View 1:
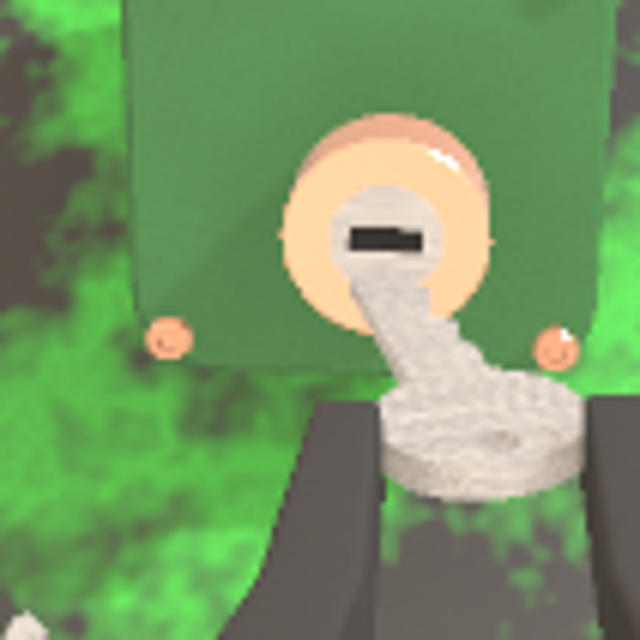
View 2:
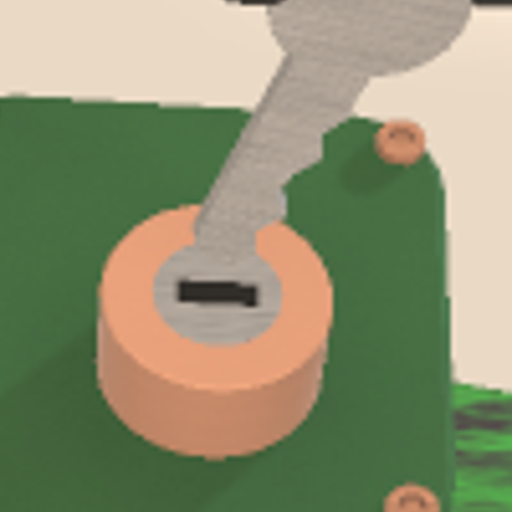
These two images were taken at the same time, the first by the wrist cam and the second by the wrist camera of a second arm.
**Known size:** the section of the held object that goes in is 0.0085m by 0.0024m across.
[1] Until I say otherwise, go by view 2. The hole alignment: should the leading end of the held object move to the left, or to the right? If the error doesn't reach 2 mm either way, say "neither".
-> neither
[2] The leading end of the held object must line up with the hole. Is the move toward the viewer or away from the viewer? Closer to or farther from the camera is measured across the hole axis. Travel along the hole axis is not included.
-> away
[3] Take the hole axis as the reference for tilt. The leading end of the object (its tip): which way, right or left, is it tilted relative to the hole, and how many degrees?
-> Left, 15°
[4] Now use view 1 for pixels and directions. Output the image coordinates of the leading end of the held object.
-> (380, 274)
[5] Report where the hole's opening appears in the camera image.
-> (386, 240)
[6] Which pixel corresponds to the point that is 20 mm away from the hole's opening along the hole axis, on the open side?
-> (377, 297)
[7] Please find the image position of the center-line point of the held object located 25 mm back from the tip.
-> (433, 355)
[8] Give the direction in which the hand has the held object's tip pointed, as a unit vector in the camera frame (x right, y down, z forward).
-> [-0.27, -0.29, 0.92]
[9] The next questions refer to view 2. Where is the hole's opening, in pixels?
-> (217, 293)
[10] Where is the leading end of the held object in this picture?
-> (221, 255)
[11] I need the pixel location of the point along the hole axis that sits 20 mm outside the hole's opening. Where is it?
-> (231, 177)
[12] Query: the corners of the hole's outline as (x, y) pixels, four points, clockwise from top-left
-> (175, 279), (259, 284), (259, 307), (175, 302)
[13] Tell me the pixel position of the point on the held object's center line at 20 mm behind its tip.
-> (286, 141)
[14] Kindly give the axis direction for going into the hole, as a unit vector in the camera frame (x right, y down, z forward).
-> [-0.08, 0.53, 0.84]
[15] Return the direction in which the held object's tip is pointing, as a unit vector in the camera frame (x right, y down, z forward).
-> [-0.34, 0.50, 0.80]
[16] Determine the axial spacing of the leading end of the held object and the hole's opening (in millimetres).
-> 8.6
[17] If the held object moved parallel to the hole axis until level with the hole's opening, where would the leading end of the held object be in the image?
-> (215, 303)
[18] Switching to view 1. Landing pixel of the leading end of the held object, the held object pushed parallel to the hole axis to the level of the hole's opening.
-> (384, 250)
